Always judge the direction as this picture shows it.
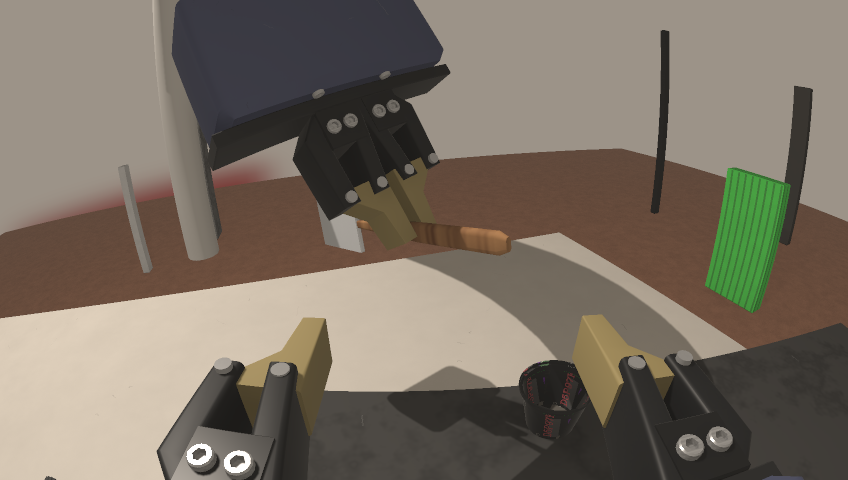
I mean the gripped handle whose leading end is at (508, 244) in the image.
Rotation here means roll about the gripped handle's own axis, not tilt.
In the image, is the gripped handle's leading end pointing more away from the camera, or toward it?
Toward
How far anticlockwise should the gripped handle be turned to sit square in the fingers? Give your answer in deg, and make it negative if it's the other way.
9.9
